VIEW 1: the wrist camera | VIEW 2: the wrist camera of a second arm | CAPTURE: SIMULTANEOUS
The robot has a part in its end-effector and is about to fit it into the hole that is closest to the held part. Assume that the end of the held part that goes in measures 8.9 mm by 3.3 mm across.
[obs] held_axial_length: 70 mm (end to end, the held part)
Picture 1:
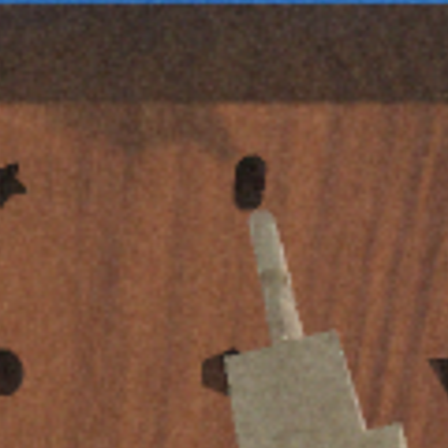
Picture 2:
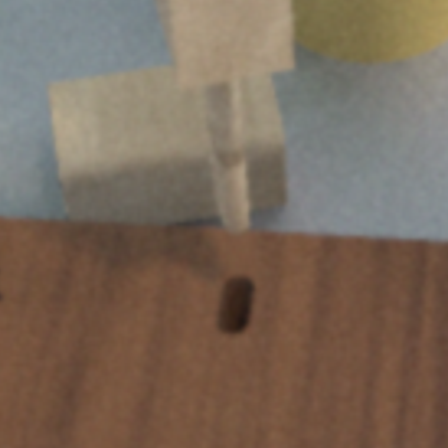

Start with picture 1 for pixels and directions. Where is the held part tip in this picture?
(265, 234)
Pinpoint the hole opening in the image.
(249, 183)
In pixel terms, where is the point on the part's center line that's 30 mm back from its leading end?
(299, 394)
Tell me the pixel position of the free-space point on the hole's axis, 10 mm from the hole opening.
(258, 226)
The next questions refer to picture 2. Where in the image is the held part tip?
(231, 208)
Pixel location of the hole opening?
(235, 304)
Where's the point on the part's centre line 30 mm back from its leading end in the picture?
(216, 30)
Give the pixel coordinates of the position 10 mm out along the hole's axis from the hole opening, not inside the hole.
(231, 256)
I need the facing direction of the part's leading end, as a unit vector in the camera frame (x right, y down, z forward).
[0.08, 0.58, 0.81]
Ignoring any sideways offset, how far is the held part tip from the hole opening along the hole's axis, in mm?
15.6 mm
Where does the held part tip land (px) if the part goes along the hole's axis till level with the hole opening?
(238, 286)
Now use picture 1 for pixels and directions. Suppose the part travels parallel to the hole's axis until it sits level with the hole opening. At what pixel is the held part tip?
(251, 166)
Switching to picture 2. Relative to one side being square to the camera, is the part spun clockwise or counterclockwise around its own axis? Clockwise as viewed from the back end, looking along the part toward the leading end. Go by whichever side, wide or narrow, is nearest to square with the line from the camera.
Counterclockwise
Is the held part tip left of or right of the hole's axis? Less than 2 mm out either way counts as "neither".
neither
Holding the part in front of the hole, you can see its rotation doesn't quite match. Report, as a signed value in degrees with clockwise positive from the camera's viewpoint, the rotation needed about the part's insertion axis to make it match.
+19.0 degrees
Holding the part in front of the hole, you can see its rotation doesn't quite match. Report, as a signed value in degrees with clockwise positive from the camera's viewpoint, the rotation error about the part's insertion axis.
-19.0 degrees
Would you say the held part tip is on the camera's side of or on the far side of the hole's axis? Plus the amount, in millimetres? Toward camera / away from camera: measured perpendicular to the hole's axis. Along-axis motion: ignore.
Far side, 3.0 mm
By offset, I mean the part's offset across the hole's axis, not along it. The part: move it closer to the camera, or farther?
Closer
